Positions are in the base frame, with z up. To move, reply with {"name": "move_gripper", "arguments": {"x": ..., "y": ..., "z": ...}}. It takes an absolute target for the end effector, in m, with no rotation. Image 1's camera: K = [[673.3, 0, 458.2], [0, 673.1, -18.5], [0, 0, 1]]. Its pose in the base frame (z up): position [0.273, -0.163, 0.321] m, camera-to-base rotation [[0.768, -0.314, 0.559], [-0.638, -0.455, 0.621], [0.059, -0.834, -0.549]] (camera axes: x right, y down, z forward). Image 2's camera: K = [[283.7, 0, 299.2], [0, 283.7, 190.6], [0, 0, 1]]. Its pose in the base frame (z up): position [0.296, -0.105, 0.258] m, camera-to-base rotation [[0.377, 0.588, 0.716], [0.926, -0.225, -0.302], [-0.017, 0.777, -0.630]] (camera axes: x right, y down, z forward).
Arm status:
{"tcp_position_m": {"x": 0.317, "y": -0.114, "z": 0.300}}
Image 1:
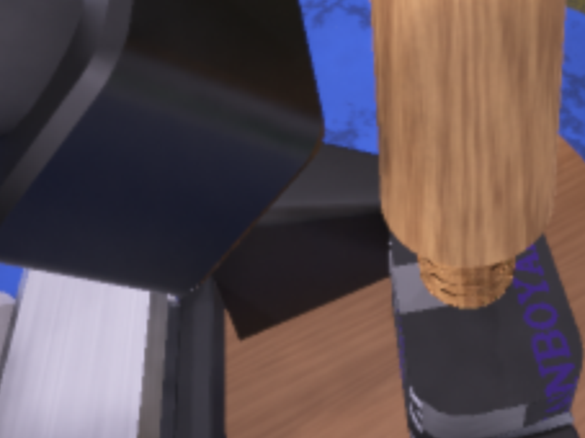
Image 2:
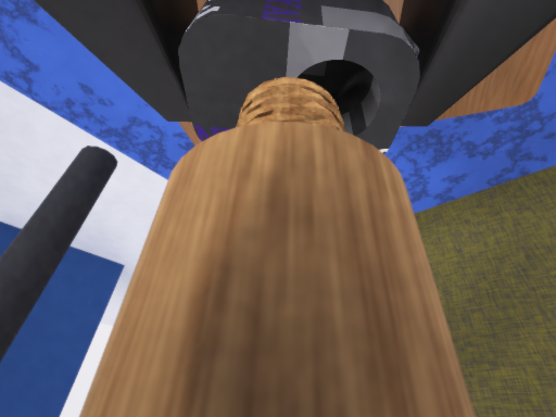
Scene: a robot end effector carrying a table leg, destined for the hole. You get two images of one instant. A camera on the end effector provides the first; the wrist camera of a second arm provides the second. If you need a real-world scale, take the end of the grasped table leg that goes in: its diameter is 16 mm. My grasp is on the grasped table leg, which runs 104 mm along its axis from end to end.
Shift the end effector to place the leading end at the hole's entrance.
{"name": "move_gripper", "arguments": {"x": 0.322, "y": -0.108, "z": 0.291}}
